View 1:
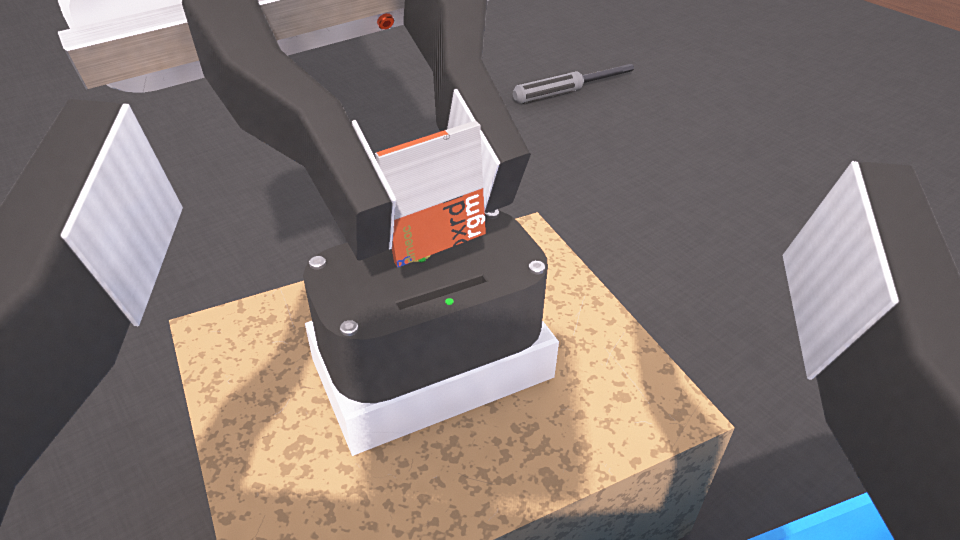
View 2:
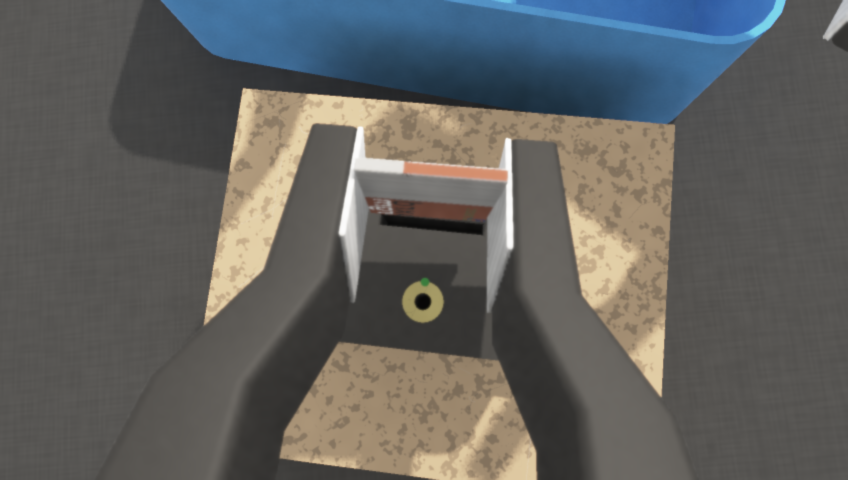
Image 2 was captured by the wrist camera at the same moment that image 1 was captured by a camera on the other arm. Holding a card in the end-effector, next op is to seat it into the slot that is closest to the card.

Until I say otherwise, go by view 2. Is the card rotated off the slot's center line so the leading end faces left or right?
left

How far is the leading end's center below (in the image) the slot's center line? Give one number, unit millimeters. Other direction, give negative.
0.1

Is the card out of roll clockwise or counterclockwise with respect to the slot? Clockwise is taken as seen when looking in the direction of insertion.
counterclockwise

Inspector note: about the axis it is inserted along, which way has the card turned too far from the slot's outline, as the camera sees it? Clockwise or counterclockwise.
counterclockwise
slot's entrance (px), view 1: (442, 291)
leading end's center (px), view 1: (440, 248)
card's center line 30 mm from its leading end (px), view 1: (429, 145)
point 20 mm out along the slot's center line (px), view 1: (440, 230)
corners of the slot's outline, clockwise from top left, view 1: (396, 302), (482, 274), (486, 280), (399, 308)
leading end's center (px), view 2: (428, 212)
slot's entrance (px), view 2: (431, 224)
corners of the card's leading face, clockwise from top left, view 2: (372, 203), (485, 212), (484, 222), (371, 213)
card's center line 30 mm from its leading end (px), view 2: (431, 173)
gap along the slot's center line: 14.4 mm
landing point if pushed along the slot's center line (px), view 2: (431, 224)
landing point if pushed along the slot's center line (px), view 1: (442, 291)

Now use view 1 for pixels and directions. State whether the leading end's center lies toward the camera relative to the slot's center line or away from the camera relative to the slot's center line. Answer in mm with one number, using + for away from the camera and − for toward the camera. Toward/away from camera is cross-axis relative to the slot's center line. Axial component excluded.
0.1

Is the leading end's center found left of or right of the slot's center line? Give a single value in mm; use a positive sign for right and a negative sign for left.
0.0

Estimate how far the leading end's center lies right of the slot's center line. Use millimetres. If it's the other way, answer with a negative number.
0.0
